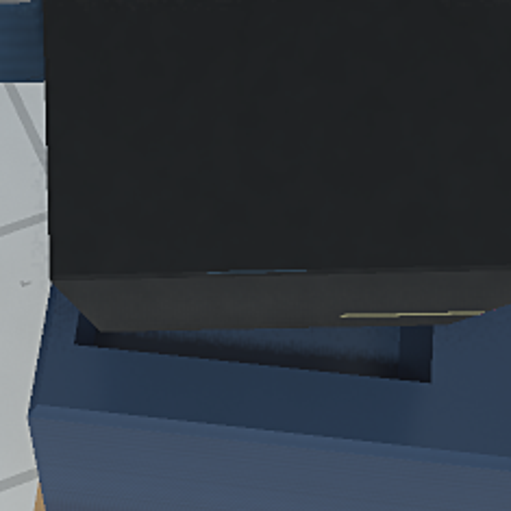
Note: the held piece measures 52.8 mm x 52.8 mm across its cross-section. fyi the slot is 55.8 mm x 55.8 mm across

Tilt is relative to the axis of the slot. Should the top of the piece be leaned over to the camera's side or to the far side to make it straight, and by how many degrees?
To the far side, 28 degrees.

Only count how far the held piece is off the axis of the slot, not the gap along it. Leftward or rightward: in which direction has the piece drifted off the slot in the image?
Leftward

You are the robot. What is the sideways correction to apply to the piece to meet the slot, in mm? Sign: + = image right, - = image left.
+0.7 mm

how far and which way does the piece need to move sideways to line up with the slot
0.7 mm right

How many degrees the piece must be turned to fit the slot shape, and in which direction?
7° clockwise

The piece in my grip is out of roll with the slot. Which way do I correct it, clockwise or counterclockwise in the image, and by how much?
Clockwise, by 7°.
